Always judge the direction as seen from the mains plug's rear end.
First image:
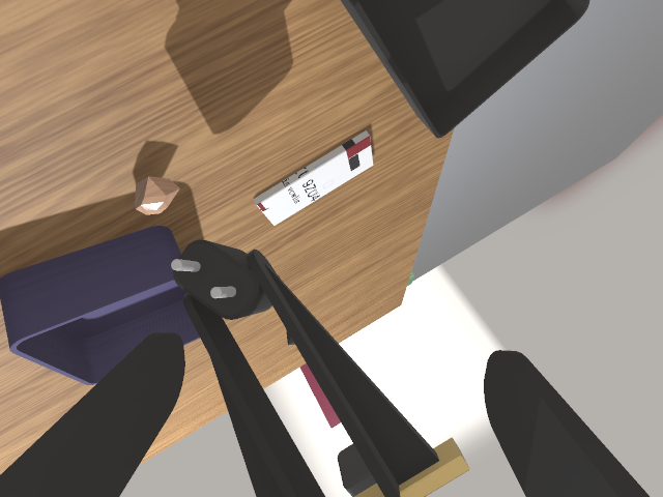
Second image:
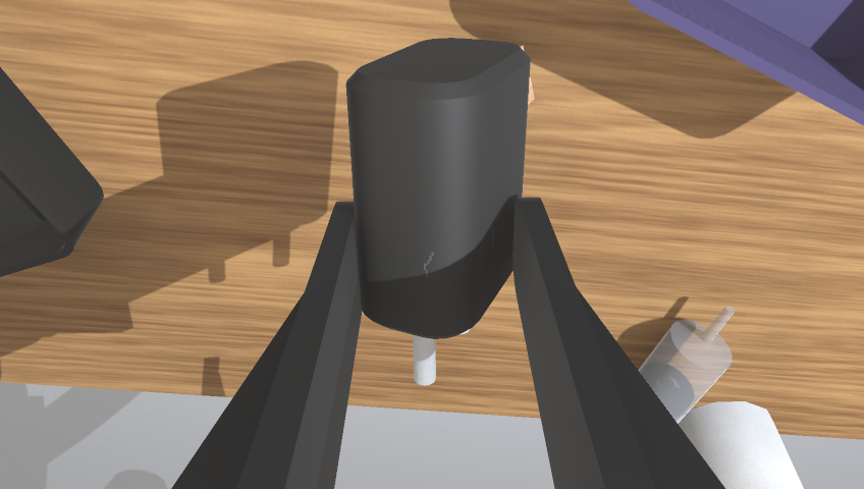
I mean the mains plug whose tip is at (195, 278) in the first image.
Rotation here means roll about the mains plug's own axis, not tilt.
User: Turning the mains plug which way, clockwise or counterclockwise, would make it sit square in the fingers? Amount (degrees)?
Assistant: 24 deg counterclockwise
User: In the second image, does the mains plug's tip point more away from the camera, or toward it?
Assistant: Away
